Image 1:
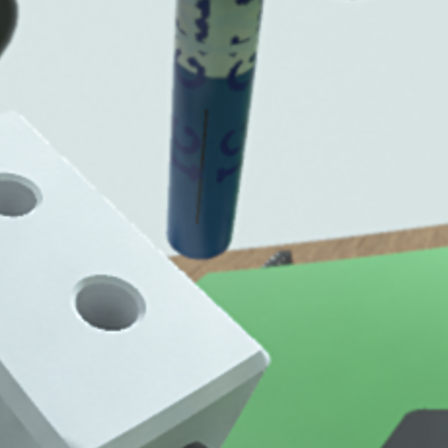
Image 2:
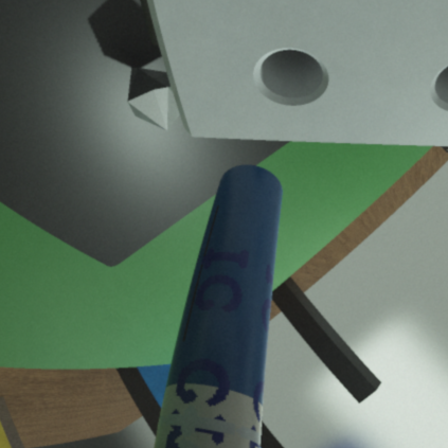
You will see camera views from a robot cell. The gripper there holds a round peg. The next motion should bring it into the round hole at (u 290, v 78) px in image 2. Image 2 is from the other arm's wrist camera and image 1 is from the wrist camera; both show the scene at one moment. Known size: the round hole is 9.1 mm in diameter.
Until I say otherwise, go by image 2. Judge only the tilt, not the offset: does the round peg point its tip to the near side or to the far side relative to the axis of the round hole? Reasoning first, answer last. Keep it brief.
If it were straight, the round peg would be seen about 57° from end-on
It's seen about 42° from end-on
Its back end leans 57 - 42 = 15° to the near side, so its tip points to the far side
Answer: Far side

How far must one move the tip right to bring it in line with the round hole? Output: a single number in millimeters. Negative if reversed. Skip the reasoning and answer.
3.2

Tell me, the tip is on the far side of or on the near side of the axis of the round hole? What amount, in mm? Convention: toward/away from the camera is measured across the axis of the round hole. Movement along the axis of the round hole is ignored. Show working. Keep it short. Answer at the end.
Image 2: tip at (251, 186), round hole at (290, 78)
Image 1: tip at (199, 237), round hole at (108, 302)
Let g be the gap along the axis, d the offset away from image 2's camera, and s the offset to the right in image 2
s ≈ -3.2 mm
In image 2 it looks 15.3 mm out along the axis: 0.66 g + 0.75 d + 0.03 s = 15.3
In image 1 it looks 9.0 mm across the axis (right is positive): 0.76 d - 0.65 s = 9.0
Solving: g = 13.0 mm, d = 9.1 mm
Answer: Far side, 9.1 mm
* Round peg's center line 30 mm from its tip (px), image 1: (215, 50)
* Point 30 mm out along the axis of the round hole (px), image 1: (160, 124)
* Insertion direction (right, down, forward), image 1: [-0.22, 0.81, 0.54]
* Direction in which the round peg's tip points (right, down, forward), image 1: [0.00, 0.73, 0.68]
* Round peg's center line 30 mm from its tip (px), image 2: (213, 402)
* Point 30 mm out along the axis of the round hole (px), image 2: (267, 286)
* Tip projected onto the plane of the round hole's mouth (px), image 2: (263, 118)
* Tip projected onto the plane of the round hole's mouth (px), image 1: (174, 303)

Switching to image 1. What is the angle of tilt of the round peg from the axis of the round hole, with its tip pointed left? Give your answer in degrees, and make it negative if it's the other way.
-10

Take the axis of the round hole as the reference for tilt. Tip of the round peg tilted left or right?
Right

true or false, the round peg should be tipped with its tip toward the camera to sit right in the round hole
true

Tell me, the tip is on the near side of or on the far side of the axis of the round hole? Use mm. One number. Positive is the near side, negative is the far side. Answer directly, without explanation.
-4.1

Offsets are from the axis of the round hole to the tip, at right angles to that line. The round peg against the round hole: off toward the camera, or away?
away
